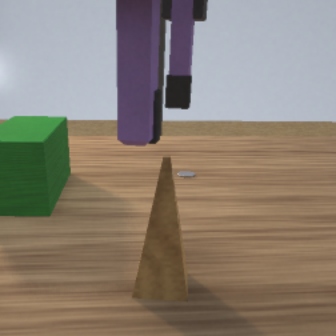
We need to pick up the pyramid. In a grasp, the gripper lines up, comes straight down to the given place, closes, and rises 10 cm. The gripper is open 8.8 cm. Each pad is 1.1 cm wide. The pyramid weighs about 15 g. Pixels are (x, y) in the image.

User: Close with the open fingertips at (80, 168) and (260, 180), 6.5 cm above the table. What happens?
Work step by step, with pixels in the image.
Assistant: Way in: clear.
The fingers overlap it by 0.8 cm from their tips.
Width at the pads: 0.6 cm
Once gripped, the pads press on it about 10° from head-on.
Weight: about 15 g
Center of mass: (162, 252), 0.1 cm horizontally from the middle of where it's gripped
The pads can hold that.
Answer: It's held firmly, and lifts cleanly.
